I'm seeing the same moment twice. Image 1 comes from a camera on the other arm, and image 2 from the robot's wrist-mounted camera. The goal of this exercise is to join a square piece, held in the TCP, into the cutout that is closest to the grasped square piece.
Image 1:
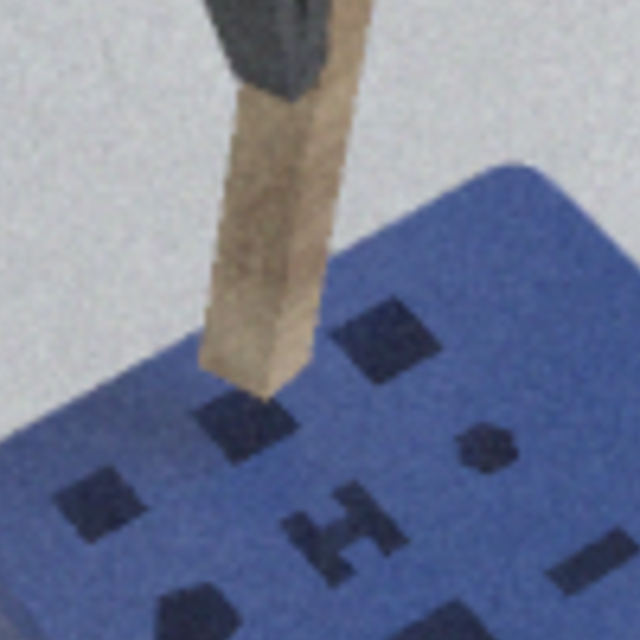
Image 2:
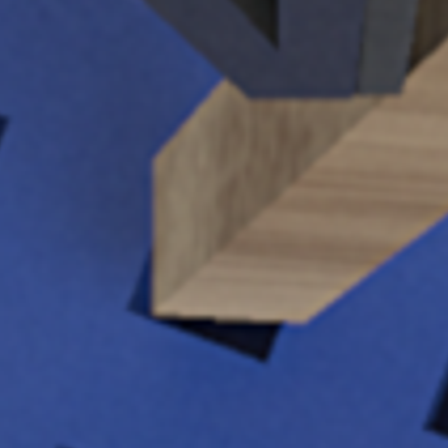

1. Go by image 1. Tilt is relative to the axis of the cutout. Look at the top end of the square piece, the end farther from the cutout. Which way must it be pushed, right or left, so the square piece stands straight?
Left
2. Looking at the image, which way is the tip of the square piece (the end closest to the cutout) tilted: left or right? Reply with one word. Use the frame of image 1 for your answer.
left
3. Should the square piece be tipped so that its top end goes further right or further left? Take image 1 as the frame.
left
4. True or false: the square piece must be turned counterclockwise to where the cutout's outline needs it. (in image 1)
False
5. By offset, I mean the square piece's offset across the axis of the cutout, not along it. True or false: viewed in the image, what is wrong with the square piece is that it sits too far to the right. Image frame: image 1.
True
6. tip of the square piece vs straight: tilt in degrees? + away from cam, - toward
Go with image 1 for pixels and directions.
-14°
